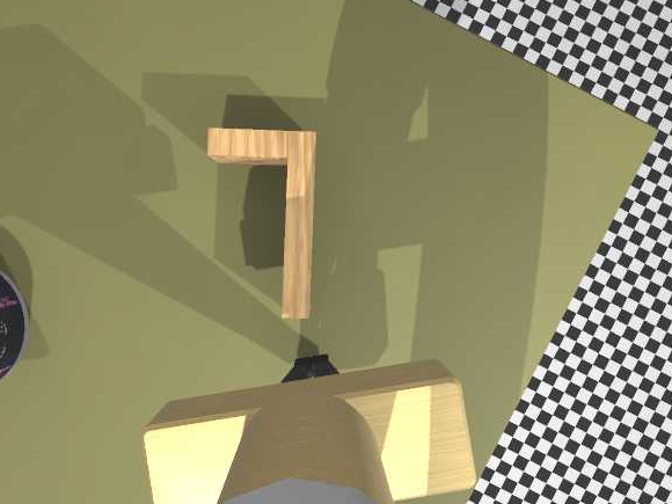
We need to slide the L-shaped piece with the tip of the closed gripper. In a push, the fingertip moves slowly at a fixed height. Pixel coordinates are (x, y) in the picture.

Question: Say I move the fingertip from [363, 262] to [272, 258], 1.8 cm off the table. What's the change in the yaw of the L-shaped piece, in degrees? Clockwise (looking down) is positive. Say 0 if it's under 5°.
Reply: 29
